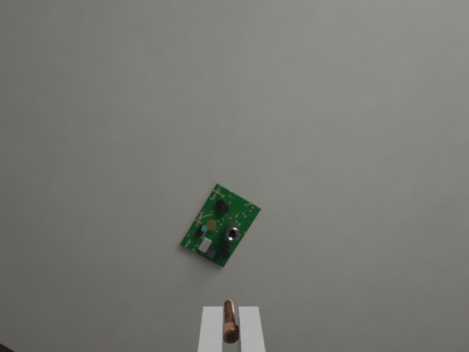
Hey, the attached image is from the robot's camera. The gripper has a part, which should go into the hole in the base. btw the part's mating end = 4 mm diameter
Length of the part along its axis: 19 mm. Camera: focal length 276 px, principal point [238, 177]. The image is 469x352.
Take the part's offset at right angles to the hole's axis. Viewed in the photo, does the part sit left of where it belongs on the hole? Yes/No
Yes

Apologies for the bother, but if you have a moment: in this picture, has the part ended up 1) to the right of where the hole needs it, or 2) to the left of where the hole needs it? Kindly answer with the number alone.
2

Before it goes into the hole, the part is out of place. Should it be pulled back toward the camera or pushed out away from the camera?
Pulled back
